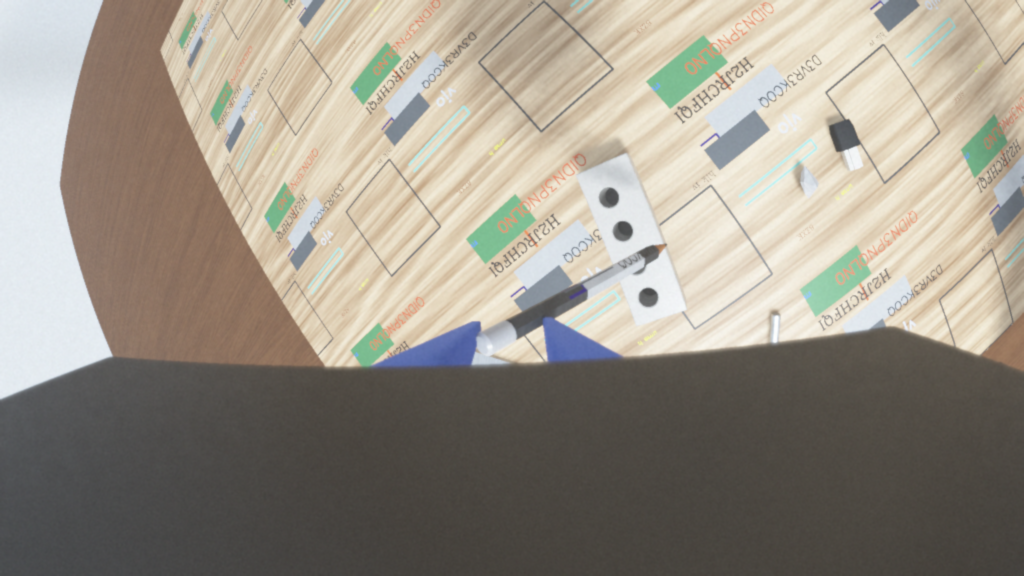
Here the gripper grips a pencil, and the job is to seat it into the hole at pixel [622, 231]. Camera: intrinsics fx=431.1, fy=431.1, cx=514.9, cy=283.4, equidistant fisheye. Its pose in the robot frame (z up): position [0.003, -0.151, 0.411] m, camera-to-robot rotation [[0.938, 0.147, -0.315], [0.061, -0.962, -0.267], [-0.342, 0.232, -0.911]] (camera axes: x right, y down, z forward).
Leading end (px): (666, 244)
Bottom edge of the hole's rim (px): (622, 241)
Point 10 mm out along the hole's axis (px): (621, 232)
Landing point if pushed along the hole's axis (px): (667, 229)
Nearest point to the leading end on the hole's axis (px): (608, 246)
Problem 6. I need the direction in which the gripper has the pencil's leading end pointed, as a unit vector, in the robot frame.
[0.43, 0.19, -0.89]
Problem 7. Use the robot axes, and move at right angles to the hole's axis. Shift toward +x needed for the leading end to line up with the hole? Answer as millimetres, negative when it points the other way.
-29.4
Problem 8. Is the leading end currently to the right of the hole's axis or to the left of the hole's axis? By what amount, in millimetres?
29.7 mm right
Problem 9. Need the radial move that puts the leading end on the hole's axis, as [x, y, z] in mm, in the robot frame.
[-29.4, -5.2, 0.0]
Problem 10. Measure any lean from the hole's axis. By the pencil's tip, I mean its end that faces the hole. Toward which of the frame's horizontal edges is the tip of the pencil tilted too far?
Toward the top edge
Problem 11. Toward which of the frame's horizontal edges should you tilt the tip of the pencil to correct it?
Toward the bottom edge
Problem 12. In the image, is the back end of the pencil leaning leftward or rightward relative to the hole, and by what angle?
Leftward, 26°
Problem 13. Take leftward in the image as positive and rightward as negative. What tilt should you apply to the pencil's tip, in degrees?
26°
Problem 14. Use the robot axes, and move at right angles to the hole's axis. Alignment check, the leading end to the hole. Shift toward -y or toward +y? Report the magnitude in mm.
5.2 mm -y
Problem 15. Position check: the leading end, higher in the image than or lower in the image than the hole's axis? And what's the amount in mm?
3.3 mm higher
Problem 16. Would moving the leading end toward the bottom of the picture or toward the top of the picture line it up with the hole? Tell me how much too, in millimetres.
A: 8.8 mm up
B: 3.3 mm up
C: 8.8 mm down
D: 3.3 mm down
D
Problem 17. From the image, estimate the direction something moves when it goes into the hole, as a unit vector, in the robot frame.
[0.00, 0.00, -1.00]
